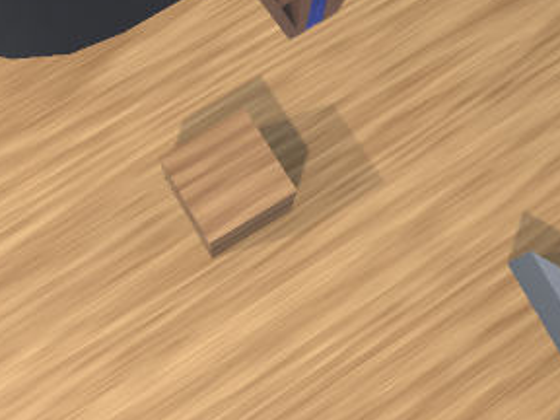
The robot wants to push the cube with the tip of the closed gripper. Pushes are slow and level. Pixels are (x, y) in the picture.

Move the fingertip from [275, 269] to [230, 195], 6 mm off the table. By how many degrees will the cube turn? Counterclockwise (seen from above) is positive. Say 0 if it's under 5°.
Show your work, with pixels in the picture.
In the picture, it goes mostly up.
The center of mass is at [227, 184]. Projected to the push's height, it's at [227, 191].
The push's line passes through the center of mass.
Pushing up, through the center of mass, slides it with almost no turn.
Answer: 0
